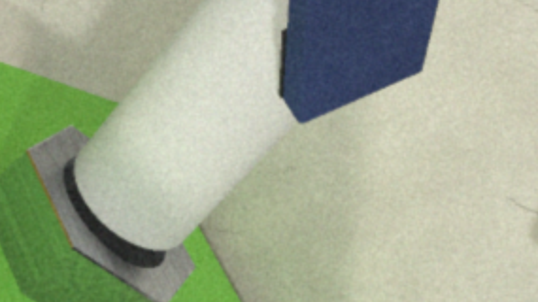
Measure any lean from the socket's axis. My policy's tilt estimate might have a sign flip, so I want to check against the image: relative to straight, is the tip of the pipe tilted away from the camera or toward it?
The tip is tilted away from the camera.
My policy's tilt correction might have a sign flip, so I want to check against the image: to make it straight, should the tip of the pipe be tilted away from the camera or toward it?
The tip should be tilted toward the camera.
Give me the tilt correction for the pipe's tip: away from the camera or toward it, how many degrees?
Toward the camera, 10°
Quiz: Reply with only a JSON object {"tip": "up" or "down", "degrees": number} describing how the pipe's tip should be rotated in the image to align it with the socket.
{"tip": "up", "degrees": 6}
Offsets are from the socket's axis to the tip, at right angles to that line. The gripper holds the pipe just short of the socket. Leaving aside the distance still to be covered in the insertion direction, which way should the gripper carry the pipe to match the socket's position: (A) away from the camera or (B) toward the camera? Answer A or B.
B
